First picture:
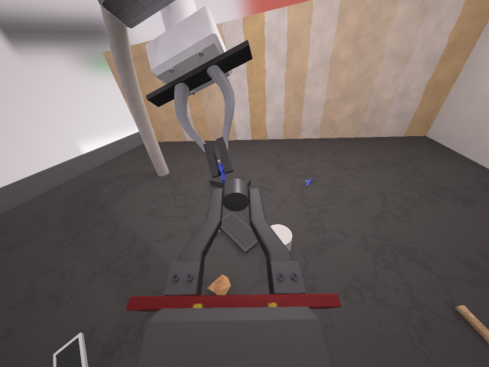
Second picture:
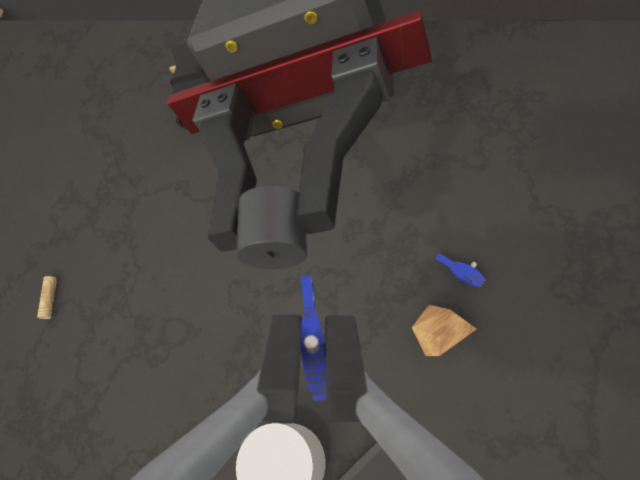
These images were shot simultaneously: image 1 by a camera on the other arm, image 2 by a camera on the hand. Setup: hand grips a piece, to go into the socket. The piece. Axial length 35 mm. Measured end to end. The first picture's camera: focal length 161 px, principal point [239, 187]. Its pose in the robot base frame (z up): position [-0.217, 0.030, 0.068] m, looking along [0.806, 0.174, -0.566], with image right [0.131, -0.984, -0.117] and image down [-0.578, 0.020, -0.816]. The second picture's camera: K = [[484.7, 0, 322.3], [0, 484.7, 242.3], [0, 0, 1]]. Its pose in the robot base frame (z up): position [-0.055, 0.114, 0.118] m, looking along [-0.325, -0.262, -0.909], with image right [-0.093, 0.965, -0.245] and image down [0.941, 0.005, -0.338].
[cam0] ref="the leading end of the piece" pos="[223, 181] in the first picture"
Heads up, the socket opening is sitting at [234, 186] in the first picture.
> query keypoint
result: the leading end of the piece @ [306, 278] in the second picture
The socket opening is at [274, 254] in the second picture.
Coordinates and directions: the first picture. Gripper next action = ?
Swing the piece's back end 7° to the right and 5° away from the viewer, pivoting on its leading end. Twist it 18° anticlockwise, as seen from its back end. Shift the piece 10 mm to the right and 2 mm toward the viewer. Then guide it straight in.
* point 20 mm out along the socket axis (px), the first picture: [234, 174]
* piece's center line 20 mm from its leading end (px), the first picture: [222, 168]
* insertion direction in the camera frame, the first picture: [0.02, 0.62, -0.78]
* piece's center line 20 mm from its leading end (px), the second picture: [313, 343]
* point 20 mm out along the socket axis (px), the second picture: [273, 317]
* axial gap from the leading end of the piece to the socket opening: 10 mm
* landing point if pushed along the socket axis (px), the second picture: [306, 249]
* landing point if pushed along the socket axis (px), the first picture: [222, 187]
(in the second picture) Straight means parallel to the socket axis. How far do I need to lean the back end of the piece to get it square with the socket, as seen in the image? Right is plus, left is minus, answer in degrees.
-4°
